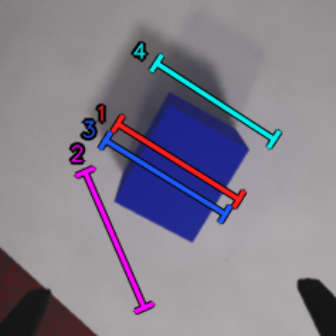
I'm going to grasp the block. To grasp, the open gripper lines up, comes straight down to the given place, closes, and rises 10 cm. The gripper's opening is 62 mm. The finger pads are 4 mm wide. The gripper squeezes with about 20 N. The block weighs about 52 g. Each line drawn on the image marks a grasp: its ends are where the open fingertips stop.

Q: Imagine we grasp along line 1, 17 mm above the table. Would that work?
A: Yes.
